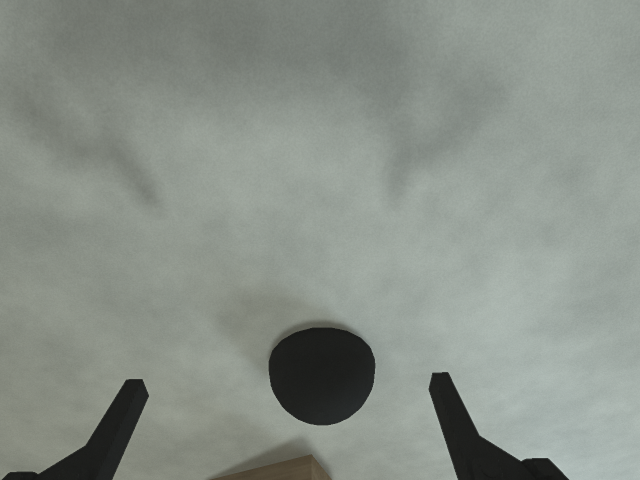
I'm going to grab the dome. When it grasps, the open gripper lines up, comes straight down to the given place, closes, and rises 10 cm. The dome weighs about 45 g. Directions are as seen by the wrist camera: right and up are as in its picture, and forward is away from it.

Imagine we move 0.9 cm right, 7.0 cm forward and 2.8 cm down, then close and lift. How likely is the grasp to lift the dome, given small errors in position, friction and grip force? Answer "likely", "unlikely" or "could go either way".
unlikely

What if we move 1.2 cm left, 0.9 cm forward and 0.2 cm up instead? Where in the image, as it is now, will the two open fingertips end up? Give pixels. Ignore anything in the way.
(125, 372) and (391, 366)

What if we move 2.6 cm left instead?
(73, 387) and (358, 381)
